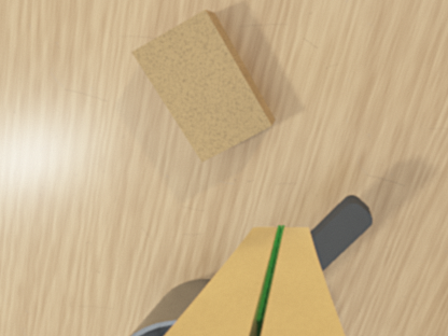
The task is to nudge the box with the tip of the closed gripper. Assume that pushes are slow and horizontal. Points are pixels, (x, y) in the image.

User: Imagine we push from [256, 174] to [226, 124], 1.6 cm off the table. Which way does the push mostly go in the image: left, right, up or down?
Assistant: up

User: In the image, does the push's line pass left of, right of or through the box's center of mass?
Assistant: Through it

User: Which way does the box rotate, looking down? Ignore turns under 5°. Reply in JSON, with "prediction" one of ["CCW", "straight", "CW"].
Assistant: {"prediction": "straight"}
